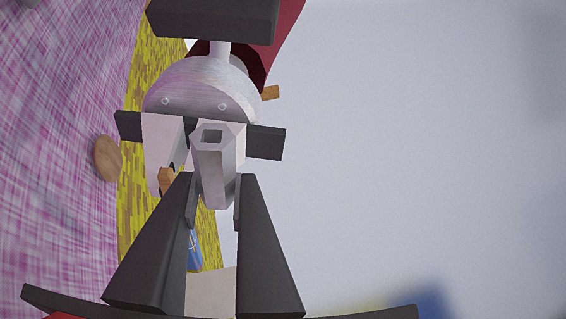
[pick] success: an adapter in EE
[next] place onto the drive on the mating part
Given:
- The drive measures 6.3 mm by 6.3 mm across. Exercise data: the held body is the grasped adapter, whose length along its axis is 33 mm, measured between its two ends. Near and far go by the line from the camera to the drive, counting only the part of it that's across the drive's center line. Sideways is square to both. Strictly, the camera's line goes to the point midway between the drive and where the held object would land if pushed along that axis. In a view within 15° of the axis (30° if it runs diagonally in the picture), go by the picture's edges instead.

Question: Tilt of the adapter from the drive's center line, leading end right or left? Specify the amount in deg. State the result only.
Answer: 1° right

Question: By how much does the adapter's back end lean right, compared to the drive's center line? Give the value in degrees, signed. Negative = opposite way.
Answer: -1

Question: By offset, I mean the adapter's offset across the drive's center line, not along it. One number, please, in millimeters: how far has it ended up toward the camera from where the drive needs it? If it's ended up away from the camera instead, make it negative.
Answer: +20.6 mm

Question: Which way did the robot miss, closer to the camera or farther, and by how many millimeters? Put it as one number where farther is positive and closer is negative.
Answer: -20.6 mm

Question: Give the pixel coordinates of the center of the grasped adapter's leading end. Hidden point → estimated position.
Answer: (218, 196)

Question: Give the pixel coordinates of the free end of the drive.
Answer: (164, 170)

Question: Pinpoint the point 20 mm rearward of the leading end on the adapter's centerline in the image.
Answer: (214, 162)

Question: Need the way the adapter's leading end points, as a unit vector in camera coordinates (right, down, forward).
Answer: [-0.10, 0.70, 0.71]

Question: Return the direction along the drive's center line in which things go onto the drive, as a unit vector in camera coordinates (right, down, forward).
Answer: [-0.12, 0.70, 0.70]

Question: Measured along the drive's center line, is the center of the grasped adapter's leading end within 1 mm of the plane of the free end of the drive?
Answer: yes

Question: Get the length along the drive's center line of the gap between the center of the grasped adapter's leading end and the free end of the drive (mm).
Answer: 0.3

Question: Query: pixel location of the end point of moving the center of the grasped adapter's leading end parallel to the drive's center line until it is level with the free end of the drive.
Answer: (218, 196)
